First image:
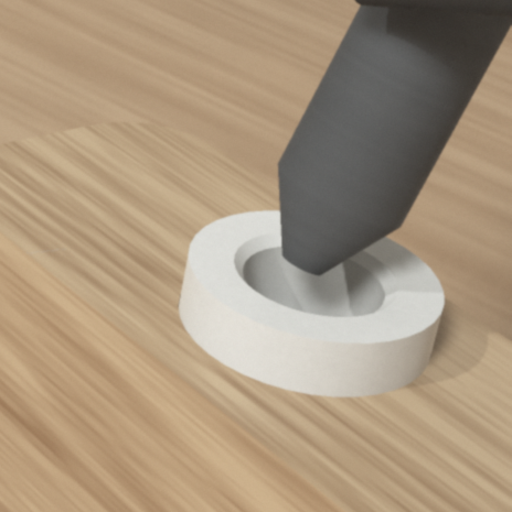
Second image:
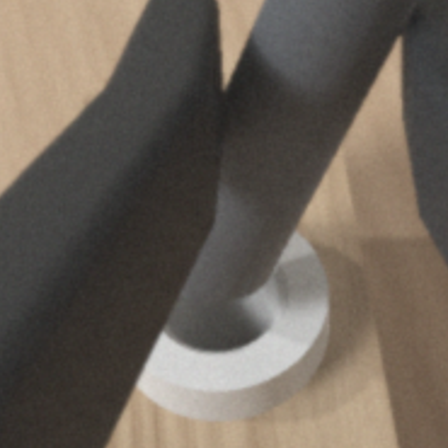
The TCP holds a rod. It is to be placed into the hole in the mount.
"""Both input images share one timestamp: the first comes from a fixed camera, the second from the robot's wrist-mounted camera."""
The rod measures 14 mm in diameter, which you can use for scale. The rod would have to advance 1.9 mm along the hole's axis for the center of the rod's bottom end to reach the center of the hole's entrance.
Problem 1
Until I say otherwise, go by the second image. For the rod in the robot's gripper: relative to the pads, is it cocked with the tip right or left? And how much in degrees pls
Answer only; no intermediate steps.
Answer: left, 21 deg
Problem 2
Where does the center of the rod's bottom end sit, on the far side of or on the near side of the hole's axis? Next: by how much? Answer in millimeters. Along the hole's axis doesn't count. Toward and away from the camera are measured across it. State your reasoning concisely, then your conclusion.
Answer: The second image: tip at [198, 289], hole at [220, 294]
The first image: tip at [301, 264], hole at [315, 273]
Let g be the gap along the axis, d the offset away from the second image's camera, and s the offset to the right in the second image
s ≈ -2.7 mm
In the second image it looks 0.9 mm out along the axis: 0.59 g + 0.81 d + 0.01 s = 0.9
In the first image it looks 0.6 mm out along the axis: 0.88 g + 0.3 d + 0.37 s = 0.6
Solving: g = 1.9 mm, d = -0.2 mm
=> near side, 0.2 mm
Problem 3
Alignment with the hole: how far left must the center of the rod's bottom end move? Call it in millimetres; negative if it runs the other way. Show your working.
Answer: Tip at [198, 289], hole at [220, 294]
Gap along the axis ≈ 1.9 mm
Pushed straight in, it lands at [199, 298]
Its miss has a component of 21.4 px left
Scale that way ≈ 8.06 px/mm
Offset = 21.4 / 8.06 = 2.7 mm
=> -2.7
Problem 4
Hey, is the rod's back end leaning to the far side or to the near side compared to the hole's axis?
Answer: near side
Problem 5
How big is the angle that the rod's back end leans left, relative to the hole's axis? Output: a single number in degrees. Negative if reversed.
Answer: -20
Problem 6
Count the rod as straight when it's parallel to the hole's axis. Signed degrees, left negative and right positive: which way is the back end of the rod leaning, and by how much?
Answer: +20°
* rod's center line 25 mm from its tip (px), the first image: [416, 50]
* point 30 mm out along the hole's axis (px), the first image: [373, 11]
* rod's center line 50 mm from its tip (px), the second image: [336, 7]
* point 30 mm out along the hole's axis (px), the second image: [202, 131]
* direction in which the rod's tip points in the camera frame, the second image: [-0.30, 0.74, 0.61]
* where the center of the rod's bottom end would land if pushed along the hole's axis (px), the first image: [298, 279]
